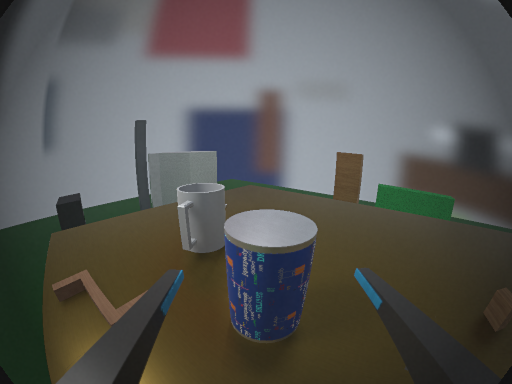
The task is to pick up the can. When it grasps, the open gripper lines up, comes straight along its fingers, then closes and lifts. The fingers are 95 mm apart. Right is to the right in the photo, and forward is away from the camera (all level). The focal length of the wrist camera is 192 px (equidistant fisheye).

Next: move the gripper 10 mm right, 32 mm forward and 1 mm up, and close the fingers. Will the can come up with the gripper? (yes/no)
no
